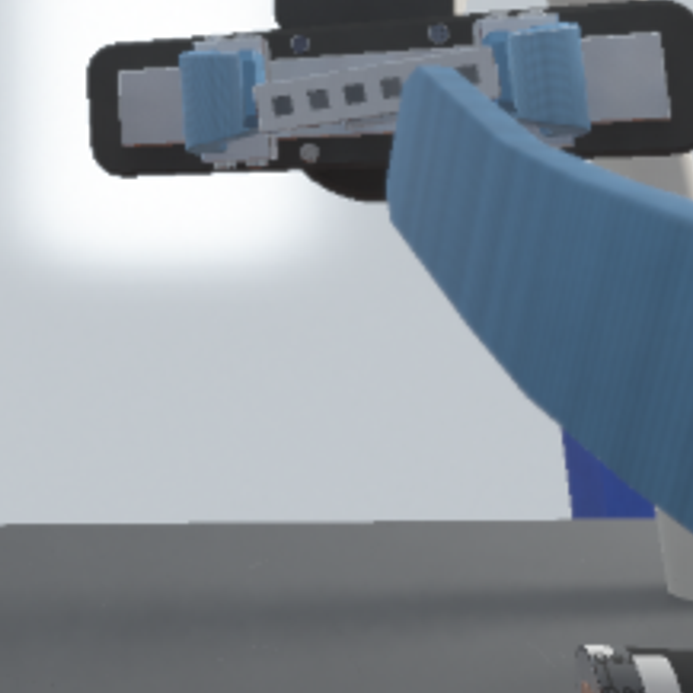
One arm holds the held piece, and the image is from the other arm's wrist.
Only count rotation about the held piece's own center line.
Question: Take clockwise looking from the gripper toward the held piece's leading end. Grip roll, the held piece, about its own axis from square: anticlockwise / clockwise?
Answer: Clockwise
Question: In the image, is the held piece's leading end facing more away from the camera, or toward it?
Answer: Toward
